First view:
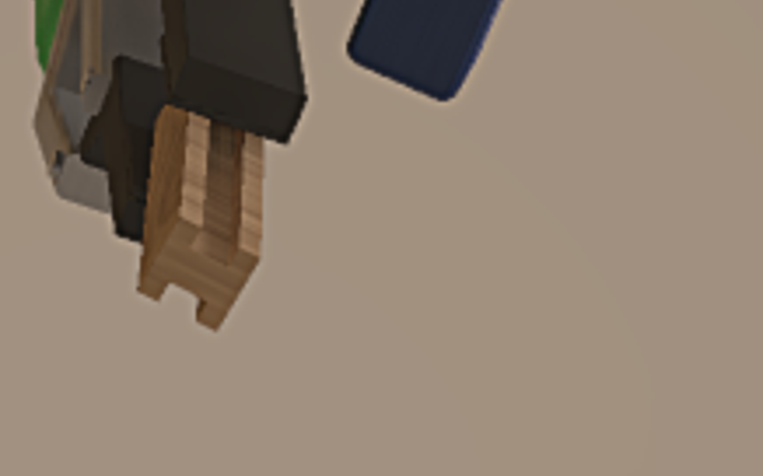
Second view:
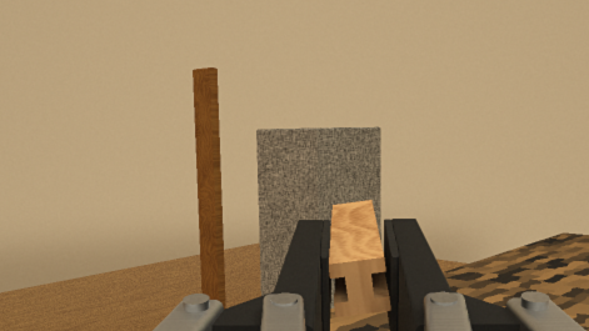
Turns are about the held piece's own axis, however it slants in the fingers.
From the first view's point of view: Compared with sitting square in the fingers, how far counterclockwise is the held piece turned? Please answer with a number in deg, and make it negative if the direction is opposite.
-7

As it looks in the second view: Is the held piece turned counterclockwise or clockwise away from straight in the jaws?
counterclockwise

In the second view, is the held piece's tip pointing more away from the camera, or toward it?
away

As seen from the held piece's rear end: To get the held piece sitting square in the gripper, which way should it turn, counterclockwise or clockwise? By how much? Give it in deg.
clockwise, 7 deg

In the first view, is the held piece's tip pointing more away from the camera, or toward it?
toward

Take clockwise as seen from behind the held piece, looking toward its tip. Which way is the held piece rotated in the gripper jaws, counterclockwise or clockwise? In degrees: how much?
counterclockwise, 7 deg
